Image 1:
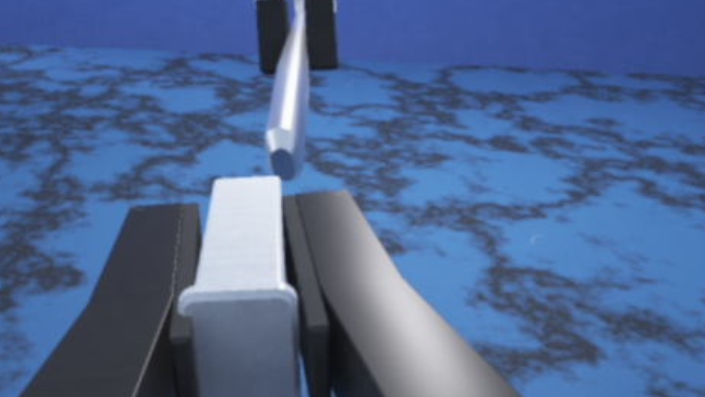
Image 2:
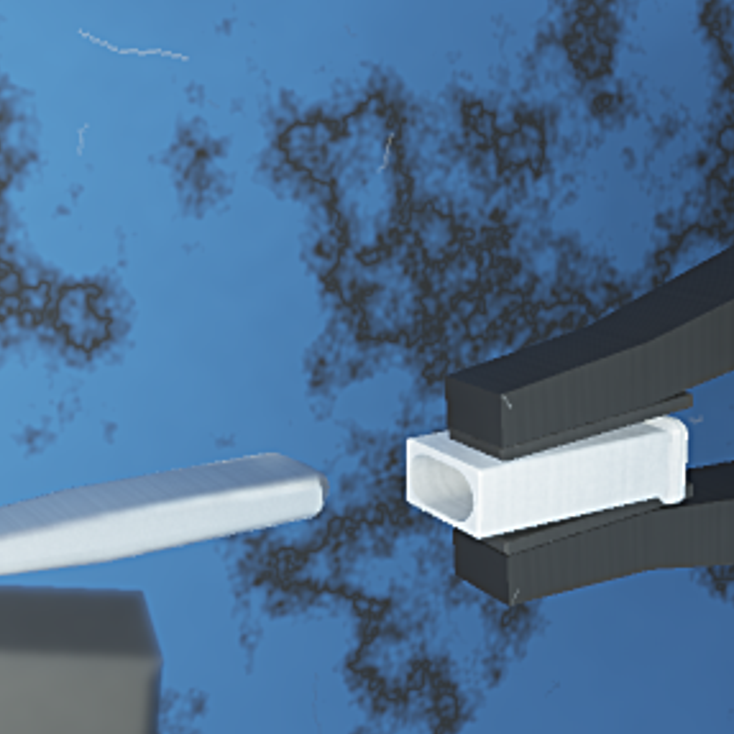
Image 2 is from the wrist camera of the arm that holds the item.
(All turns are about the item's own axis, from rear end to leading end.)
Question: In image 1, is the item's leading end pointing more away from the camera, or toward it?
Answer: Toward
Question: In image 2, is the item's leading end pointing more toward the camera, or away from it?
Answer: Away
